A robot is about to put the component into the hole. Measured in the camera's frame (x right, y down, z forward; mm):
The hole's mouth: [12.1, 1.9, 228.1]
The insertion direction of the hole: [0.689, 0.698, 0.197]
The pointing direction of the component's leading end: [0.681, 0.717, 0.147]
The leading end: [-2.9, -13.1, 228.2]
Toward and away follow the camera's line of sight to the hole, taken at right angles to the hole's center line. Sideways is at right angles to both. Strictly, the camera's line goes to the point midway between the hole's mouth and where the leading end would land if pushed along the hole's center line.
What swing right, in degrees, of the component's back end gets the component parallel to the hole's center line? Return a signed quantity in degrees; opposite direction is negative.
-1

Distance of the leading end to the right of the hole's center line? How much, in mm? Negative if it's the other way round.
-0.3

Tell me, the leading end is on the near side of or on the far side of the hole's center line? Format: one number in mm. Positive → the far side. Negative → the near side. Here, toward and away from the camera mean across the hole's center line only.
4.3

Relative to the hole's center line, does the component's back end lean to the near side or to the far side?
far side
